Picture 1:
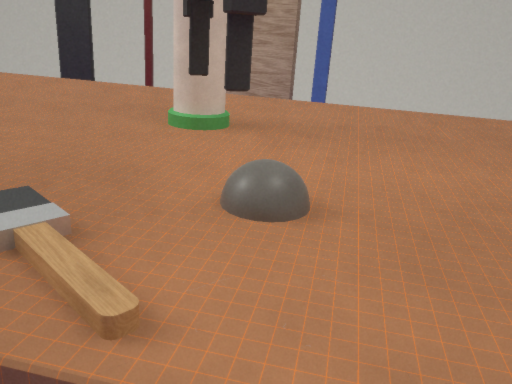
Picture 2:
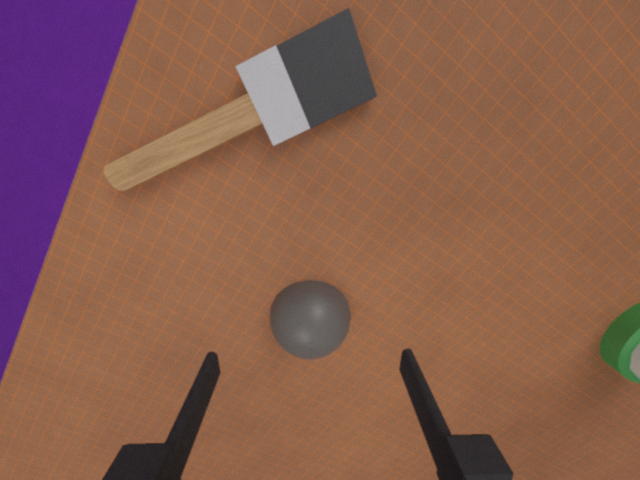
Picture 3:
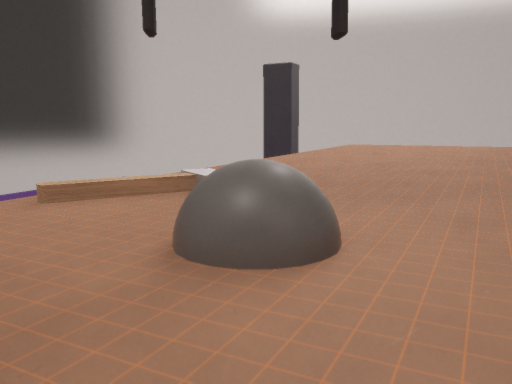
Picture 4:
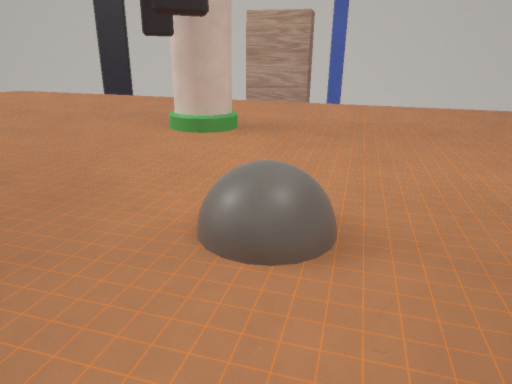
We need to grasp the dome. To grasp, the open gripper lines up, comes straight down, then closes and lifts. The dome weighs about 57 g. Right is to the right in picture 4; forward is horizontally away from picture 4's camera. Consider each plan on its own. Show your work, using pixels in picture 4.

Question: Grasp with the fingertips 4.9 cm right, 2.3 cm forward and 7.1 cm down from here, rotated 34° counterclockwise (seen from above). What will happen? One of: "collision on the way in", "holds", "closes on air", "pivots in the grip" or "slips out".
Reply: Open fingertips: [218, 166] and [361, 201]
Their height above the table: 2.3 cm
Way in: clear.
The fingers overlap it by 1.3 cm from their tips.
They meet a corner or a slope.
That's too steep for friction to hold.
Answer: slips out

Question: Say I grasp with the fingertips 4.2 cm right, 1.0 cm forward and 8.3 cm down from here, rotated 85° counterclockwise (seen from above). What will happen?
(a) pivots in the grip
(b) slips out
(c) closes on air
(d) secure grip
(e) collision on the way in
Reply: Open fingertips: [176, 219] and [349, 206]
Their height above the table: 1.1 cm
Way in: clear.
The fingers overlap it by 2.5 cm from their tips.
Width at the pads: 6.5 cm
Once gripped, the pads press on it about 20° from head-on.
Weight: about 57 g
Center of mass: [267, 205], 0.4 cm horizontally from the middle of where it's gripped
The pads can hold that.
Answer: d

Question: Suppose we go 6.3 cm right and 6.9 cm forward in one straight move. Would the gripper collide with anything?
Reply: Path of the gripper's tip: [166, 28] to [303, 41]
Height above the table: 9.4 cm to 9.4 cm
Nothing is in the way.
Answer: No.

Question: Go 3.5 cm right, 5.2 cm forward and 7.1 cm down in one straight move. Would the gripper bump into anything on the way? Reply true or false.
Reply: Path of the gripper's tip: [166, 28] to [252, 167]
Height above the table: 9.4 cm to 2.2 cm
After 8.0 cm, a finger hits the dome at [278, 174].
Answer: true
